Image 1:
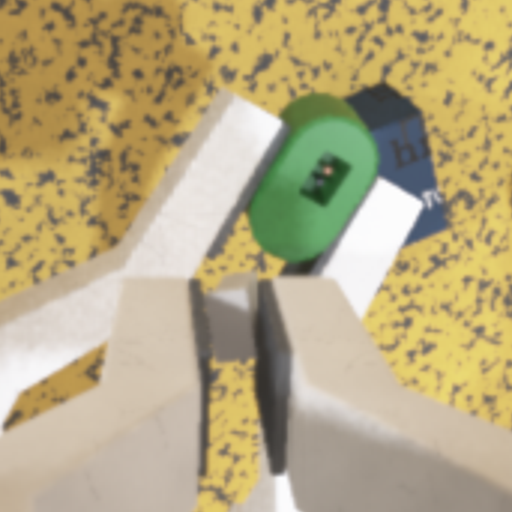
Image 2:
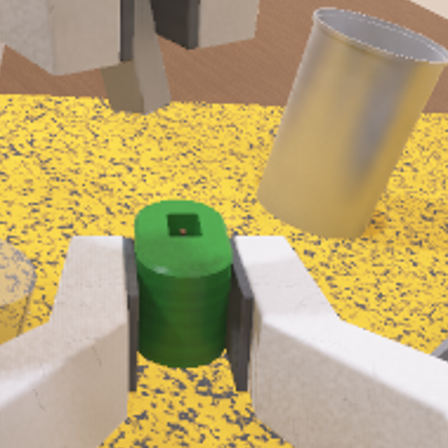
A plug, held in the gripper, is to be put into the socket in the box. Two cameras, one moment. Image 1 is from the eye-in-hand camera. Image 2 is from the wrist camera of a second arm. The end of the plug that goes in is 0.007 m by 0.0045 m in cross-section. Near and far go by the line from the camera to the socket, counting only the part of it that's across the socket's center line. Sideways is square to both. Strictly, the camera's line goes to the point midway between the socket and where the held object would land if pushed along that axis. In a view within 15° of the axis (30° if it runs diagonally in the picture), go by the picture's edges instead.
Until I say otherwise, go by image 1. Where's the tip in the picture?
(243, 298)

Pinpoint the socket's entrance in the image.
(325, 179)

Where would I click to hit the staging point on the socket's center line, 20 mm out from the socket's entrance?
(348, 223)

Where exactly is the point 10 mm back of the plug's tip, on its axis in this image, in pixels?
(235, 316)

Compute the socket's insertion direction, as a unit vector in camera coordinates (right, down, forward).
[-0.01, -0.41, 0.91]

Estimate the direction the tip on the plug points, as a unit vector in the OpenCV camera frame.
[0.18, -0.26, 0.95]

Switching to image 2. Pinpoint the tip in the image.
(141, 106)

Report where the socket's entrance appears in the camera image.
(184, 225)

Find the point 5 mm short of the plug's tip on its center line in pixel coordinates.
(131, 67)

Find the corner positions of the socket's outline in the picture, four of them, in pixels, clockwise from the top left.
(166, 213), (198, 213), (202, 237), (169, 237)

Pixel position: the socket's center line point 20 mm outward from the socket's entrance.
(190, 95)

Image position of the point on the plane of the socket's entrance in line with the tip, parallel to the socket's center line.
(137, 275)

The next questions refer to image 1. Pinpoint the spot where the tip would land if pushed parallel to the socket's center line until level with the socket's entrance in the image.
(229, 238)

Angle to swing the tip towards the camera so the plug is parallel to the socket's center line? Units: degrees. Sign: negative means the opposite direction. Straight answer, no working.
12

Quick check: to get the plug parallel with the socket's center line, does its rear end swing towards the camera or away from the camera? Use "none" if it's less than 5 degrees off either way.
Away

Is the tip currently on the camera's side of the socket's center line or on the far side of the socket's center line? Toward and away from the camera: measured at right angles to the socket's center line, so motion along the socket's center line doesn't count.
Far side

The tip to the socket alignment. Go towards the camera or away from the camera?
Towards

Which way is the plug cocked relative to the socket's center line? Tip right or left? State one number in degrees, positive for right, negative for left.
7

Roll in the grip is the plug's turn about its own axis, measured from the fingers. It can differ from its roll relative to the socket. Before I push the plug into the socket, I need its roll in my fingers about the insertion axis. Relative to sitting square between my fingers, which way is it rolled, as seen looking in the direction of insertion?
Counterclockwise

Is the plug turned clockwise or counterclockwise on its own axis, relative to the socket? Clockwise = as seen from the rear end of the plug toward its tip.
Counterclockwise

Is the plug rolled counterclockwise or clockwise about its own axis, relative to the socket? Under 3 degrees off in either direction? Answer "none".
Counterclockwise
